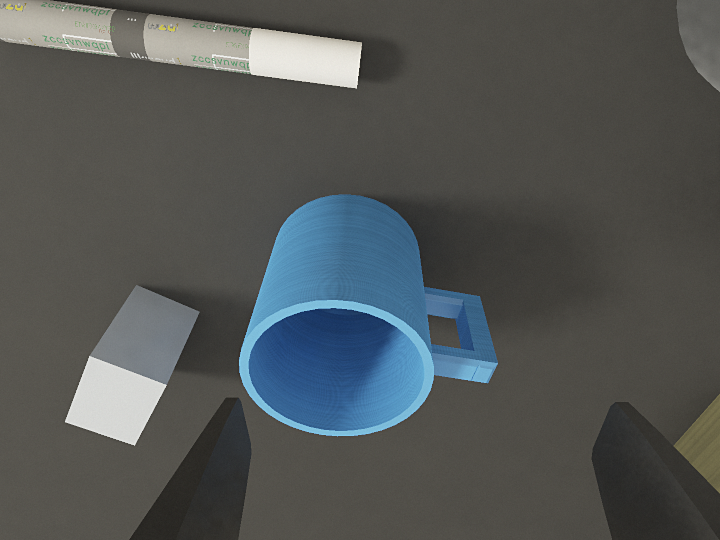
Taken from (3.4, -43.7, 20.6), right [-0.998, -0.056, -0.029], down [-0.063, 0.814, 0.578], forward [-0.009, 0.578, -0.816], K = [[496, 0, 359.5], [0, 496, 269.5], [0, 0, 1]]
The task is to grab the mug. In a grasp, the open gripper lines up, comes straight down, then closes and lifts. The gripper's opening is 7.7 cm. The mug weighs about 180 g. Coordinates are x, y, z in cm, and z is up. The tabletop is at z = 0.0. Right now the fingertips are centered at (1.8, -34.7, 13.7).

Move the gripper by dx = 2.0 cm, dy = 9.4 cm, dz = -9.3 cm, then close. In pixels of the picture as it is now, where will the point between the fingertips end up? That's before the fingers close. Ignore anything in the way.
(340, 385)

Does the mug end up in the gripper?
No.
